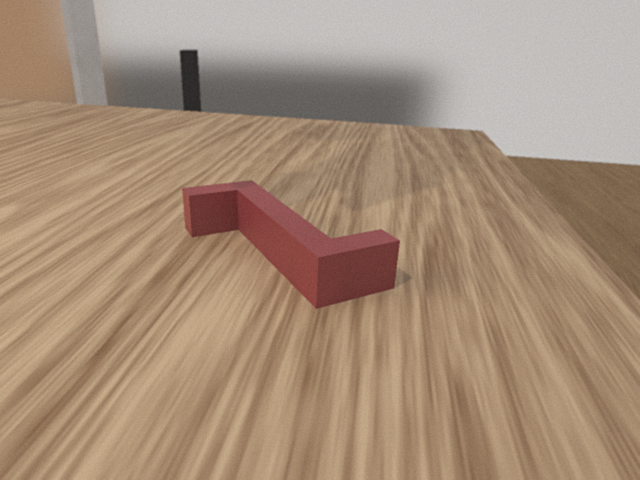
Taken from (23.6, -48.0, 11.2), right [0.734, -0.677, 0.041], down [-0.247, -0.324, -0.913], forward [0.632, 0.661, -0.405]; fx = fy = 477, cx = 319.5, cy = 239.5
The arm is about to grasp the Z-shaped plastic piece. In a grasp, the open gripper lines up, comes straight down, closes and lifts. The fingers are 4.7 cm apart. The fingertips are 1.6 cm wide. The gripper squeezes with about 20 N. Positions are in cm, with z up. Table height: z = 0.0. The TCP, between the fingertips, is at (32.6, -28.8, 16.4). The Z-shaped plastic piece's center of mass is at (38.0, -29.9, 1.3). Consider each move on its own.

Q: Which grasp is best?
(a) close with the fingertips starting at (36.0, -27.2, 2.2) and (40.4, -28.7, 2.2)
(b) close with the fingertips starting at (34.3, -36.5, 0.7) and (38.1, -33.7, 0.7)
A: (a)

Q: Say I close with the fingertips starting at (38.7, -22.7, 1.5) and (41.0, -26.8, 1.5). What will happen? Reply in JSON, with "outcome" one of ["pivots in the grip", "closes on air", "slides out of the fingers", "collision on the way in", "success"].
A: {"outcome": "slides out of the fingers"}

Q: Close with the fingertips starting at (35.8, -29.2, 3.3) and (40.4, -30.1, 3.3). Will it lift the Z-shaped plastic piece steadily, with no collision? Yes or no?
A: No
